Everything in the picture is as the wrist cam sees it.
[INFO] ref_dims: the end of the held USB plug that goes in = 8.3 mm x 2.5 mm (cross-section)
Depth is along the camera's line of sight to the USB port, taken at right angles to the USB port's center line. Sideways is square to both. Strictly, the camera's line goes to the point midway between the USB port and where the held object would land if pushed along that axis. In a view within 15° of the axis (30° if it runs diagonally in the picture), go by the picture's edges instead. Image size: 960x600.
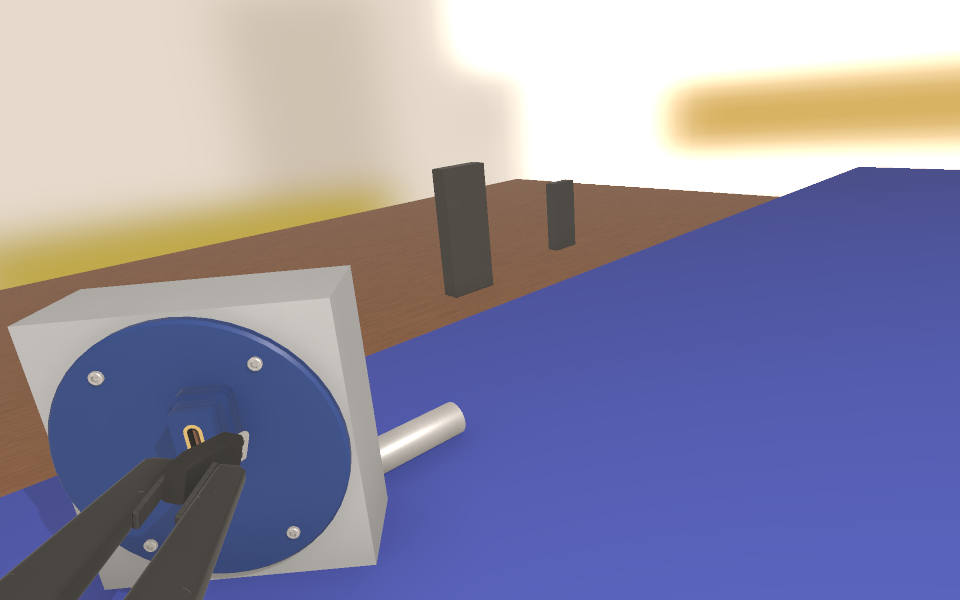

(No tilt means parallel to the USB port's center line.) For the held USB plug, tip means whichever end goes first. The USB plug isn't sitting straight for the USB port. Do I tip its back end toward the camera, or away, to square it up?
Away
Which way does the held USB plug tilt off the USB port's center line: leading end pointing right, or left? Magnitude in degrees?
16° right
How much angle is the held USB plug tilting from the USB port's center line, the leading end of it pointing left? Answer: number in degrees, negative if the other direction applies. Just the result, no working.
-16
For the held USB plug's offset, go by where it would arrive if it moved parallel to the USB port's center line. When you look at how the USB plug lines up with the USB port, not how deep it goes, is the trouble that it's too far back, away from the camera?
No
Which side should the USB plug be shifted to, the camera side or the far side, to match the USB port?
The far side, 12 mm.
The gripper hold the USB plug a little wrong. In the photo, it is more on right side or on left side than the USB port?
Right side
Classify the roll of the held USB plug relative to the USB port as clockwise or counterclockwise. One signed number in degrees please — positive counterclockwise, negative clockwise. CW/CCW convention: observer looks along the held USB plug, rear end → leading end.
-13
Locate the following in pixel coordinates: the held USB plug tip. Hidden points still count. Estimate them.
(244, 445)
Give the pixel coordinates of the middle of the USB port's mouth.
(195, 441)
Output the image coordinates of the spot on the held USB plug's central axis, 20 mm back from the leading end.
(203, 468)
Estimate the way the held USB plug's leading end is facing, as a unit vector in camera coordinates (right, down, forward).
[0.11, -0.04, 0.99]
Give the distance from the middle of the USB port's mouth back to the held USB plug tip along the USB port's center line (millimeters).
6
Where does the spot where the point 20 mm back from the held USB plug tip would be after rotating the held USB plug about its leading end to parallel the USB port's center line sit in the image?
(216, 489)
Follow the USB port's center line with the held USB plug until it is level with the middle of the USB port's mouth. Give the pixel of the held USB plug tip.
(251, 433)
